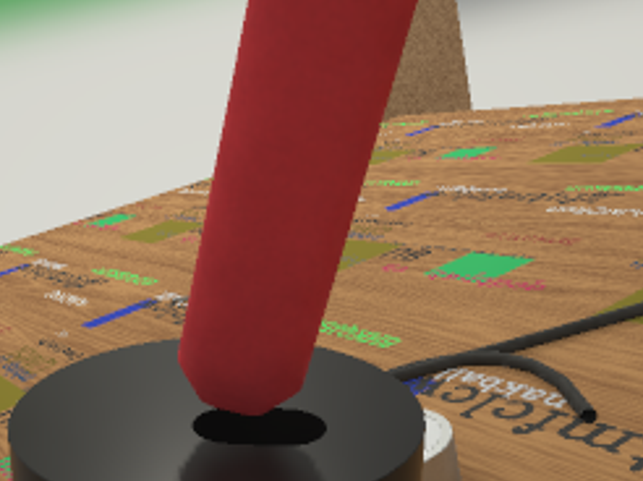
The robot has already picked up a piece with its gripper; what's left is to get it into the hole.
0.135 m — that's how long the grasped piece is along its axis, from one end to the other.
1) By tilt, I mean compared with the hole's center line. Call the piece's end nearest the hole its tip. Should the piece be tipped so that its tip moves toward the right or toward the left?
Its tip should move toward the right.
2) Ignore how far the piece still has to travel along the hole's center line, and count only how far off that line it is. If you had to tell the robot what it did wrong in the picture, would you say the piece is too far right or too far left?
I'd say it's too far left.
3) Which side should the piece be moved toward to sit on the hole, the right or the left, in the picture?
right
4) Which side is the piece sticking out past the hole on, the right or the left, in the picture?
left
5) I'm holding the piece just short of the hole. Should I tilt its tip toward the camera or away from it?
Toward the camera.
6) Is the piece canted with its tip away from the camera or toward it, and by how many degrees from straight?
Tip away from the camera, 14°
